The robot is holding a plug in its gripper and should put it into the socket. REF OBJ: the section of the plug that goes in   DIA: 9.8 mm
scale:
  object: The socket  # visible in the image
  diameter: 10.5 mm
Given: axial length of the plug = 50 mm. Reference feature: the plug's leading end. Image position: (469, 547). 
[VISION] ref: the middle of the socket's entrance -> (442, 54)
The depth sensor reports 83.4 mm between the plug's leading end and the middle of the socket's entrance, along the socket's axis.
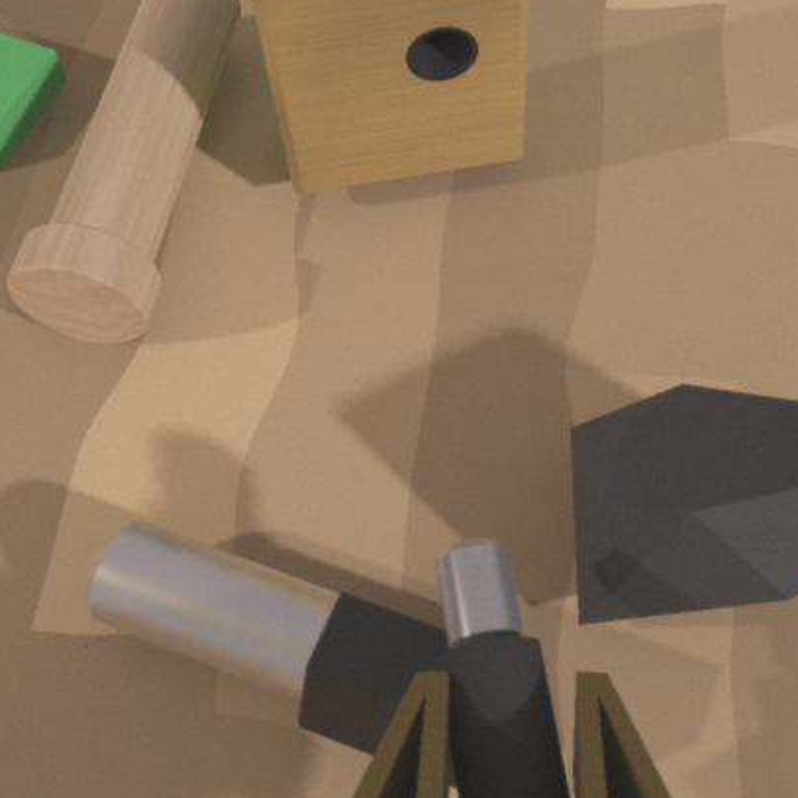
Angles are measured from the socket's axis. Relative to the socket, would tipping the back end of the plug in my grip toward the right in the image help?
Yes
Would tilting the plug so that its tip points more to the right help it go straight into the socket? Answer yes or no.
no
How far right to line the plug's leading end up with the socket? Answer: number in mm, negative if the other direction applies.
12.5
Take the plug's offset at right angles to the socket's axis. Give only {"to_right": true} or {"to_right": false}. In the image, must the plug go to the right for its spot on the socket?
{"to_right": true}
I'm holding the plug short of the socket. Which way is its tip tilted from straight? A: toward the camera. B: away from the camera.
A
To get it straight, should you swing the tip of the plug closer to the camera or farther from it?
farther
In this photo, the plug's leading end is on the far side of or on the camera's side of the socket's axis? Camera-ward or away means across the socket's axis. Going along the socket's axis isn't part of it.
far side
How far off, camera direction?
2.5 mm too far from the camera.
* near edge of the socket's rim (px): (437, 31)
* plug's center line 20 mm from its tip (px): (496, 699)
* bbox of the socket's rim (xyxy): [410, 30, 473, 77]
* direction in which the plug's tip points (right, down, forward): [-0.18, -0.88, 0.44]
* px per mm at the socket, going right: 6.1
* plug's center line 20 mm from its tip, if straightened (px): (501, 696)
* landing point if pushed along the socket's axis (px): (370, 82)
